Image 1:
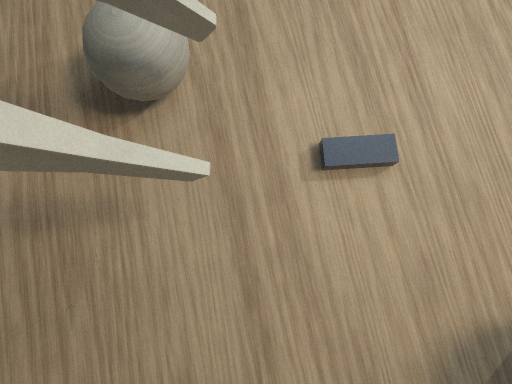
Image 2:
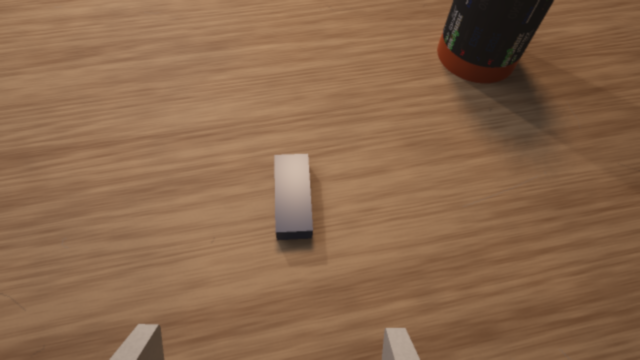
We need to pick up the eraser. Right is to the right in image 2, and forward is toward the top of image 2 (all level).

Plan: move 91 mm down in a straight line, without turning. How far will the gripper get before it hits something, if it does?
About 45 mm
